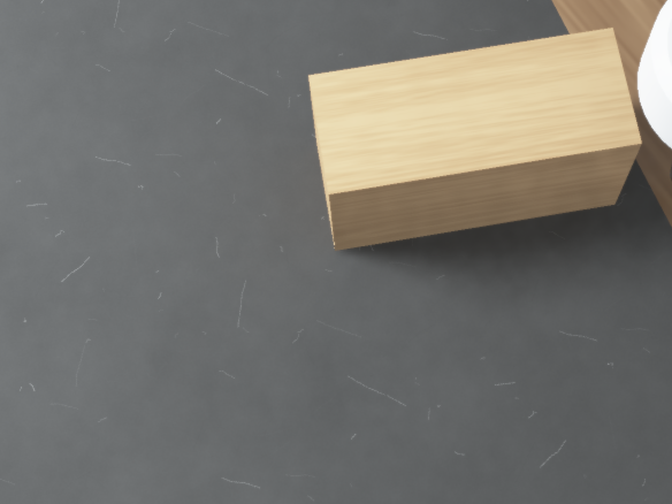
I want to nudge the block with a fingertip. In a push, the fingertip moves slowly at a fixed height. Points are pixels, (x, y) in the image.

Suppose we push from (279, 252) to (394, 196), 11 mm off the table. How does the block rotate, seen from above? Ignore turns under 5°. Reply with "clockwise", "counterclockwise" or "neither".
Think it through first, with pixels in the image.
In the image, it goes mostly right.
The center of mass is at (469, 143). Projected to the push's height, it's at (466, 164).
The push's line passes through the center of mass.
Pushing right, through the center of mass, slides it with almost no turn.
Answer: neither
